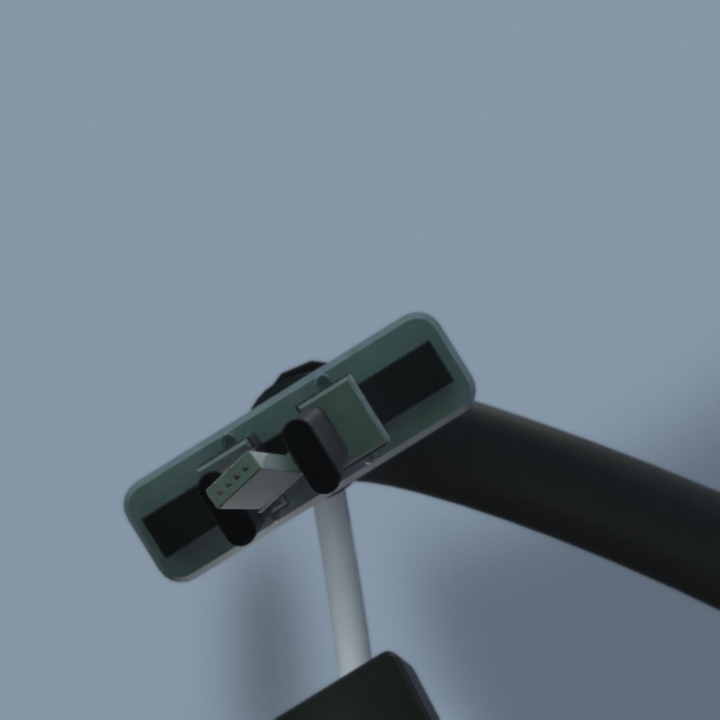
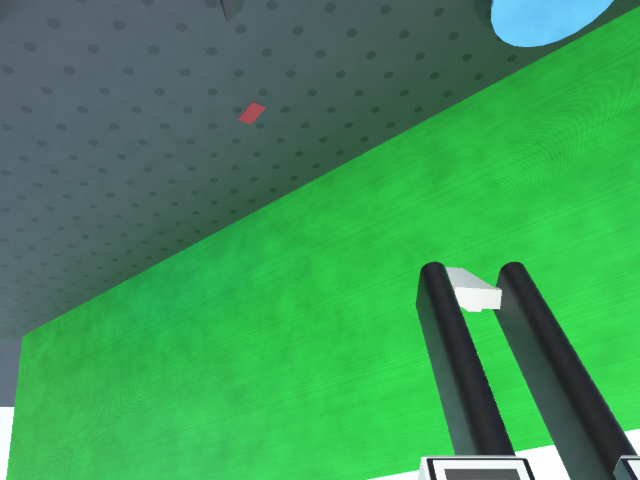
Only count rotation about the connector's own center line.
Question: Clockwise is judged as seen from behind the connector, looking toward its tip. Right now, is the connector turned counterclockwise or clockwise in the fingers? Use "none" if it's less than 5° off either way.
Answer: Clockwise

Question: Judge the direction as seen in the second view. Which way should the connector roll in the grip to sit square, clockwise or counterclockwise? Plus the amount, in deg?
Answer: Counterclockwise, 8°

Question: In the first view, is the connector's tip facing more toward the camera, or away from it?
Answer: Toward

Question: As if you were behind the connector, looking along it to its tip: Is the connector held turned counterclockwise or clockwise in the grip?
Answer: Clockwise
